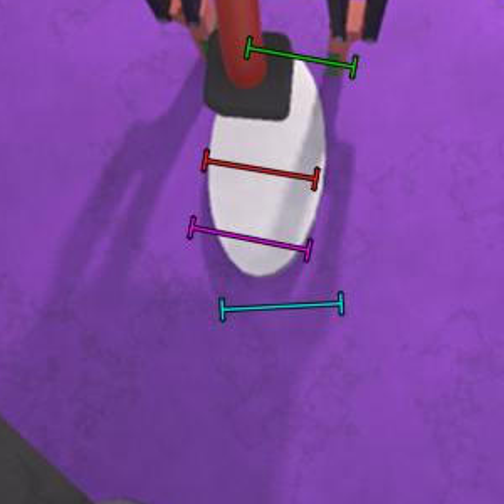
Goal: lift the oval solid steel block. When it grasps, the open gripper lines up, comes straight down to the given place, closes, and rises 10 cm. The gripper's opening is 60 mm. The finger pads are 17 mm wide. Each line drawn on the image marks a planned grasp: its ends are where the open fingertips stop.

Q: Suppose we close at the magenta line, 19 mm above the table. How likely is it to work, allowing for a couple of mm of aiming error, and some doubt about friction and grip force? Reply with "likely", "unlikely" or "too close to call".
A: unlikely
